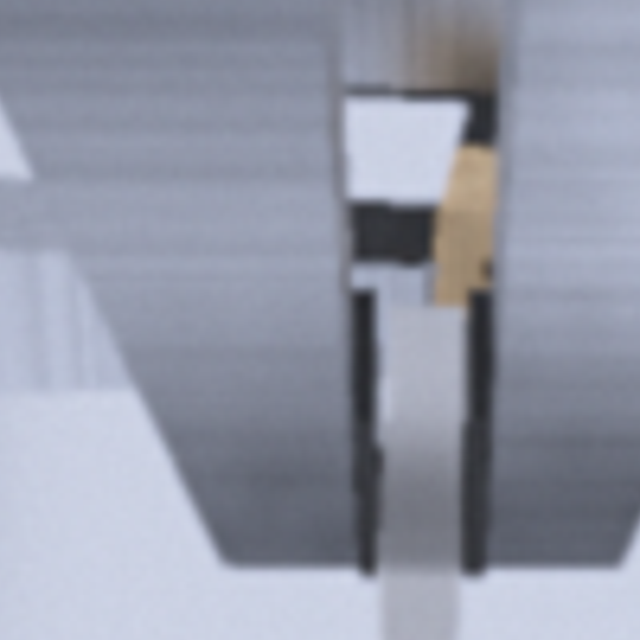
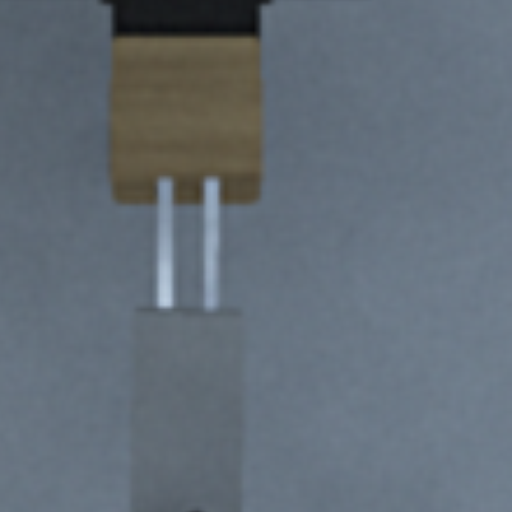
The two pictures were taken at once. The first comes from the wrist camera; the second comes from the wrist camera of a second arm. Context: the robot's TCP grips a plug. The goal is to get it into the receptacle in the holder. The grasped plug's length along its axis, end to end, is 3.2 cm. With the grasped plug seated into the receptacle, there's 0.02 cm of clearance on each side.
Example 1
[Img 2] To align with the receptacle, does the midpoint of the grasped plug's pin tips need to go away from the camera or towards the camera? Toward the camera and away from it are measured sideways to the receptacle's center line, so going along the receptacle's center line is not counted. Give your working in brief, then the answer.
Img 2: leading end at (188, 179), receptacle at (186, 193)
Img 1: leading end at (429, 290), receptacle at (495, 294)
Let g be the gap along the axis, d the offset away from img 2's camera, and s the offset to the right in img 2
s ≈ 0.1 mm
In img 2 it looks -0.7 mm out along the axis: 0.96 g + 0.27 d = -0.7
In img 1 it looks -3.4 mm across the axis (right is positive): 0.98 d - 0.18 s = -3.4
Solving: g = 0.2 mm, d = -3.5 mm
Final answer: away
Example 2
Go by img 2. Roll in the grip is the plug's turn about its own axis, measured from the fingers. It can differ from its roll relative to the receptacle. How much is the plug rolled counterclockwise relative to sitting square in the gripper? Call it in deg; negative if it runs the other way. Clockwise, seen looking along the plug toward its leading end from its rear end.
-1
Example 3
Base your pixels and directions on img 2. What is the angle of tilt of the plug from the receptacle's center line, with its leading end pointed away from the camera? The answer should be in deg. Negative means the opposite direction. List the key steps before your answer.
If it were straight, the plug would be seen about 74° from end-on
It's seen about 80° from end-on
Its rear end leans 80 - 74 = 6° away from the camera, so its leading end points towards the camera
Final answer: -6
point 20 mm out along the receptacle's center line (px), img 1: (453, 487)
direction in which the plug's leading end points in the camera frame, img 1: [0.00, -0.57, 0.82]
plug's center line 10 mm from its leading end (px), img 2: (187, 357)
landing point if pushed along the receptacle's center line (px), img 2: (188, 176)
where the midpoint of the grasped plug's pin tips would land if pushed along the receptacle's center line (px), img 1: (429, 288)
